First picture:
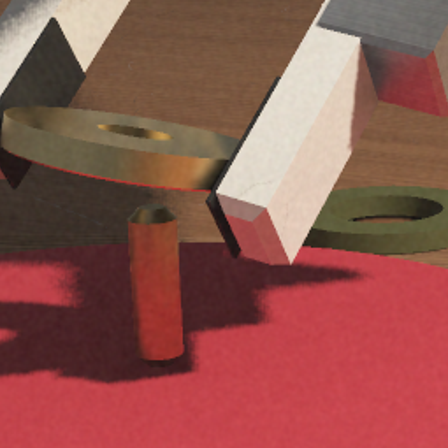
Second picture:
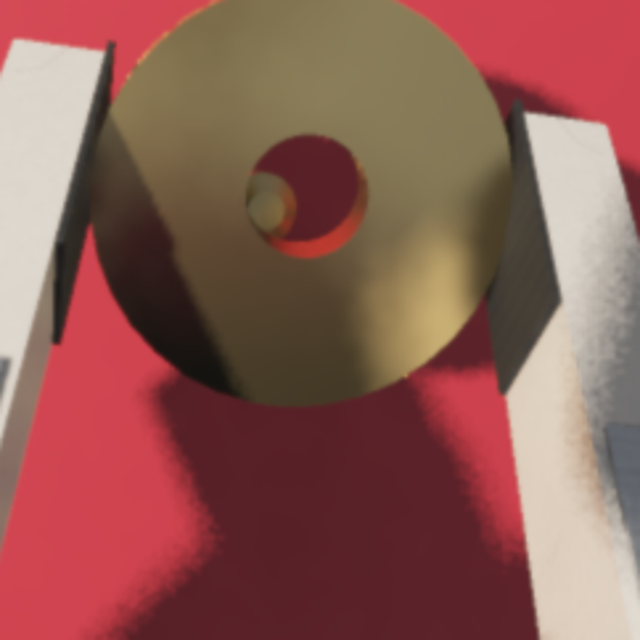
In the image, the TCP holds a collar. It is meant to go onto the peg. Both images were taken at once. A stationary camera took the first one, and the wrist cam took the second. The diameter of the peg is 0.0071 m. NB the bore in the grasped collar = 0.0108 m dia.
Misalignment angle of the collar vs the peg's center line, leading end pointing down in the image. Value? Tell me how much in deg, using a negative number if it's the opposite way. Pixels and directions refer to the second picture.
-11
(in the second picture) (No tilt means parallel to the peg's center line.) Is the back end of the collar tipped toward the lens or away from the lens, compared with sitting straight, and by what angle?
Toward the lens, 6°
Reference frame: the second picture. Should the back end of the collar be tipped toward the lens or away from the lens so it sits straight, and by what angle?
Away from the lens, 6°
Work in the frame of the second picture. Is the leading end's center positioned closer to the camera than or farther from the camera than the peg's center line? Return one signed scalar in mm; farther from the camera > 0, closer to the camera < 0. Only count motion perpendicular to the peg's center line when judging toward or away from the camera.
0.5
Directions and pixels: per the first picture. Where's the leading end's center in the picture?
(130, 163)
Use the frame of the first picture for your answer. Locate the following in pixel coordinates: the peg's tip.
(151, 206)
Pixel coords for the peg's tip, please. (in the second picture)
(266, 210)
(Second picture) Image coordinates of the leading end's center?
(301, 183)
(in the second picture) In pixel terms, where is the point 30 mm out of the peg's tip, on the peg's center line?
(375, 253)
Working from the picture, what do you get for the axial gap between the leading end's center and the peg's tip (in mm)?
6.9
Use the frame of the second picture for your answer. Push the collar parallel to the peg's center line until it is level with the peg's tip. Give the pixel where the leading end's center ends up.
(281, 178)
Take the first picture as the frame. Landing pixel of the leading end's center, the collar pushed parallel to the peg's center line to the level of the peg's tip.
(133, 211)
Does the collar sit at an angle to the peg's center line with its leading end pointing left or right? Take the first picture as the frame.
Left
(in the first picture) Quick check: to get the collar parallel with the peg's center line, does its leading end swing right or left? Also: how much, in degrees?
12° right
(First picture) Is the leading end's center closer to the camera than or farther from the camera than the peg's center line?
Closer
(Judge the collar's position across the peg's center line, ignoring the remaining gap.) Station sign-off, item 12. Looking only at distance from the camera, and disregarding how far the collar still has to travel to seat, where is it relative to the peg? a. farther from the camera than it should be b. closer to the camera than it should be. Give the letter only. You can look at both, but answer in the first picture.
b
